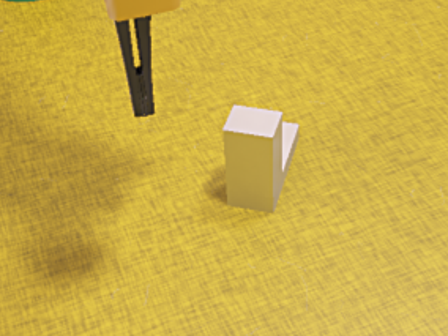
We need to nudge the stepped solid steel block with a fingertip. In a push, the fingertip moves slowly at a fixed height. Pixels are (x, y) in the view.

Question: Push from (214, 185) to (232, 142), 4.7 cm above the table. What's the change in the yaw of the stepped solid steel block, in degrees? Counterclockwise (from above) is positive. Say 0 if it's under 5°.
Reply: -15
